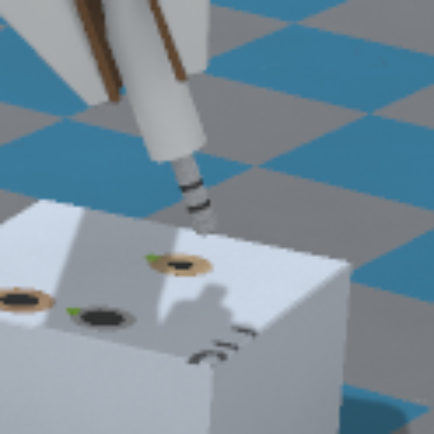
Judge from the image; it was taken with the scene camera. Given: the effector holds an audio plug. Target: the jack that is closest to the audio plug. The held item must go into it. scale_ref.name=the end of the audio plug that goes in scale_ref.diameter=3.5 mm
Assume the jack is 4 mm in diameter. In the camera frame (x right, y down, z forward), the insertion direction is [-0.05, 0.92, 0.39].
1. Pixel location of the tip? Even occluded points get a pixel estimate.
[208, 232]
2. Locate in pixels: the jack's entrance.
[180, 265]
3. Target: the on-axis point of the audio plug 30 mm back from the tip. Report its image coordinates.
[143, 50]
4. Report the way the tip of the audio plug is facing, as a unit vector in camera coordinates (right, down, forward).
[0.33, 0.86, 0.39]
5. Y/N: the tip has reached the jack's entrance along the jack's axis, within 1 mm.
No
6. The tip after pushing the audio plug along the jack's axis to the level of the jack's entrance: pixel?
[205, 275]
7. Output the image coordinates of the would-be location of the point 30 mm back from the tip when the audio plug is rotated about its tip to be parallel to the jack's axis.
[220, 38]
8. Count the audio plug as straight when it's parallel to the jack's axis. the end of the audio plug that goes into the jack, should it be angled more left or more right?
left
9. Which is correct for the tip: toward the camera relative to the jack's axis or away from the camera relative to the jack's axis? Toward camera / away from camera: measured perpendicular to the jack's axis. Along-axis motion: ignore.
Toward
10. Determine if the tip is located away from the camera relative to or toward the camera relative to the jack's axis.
Toward
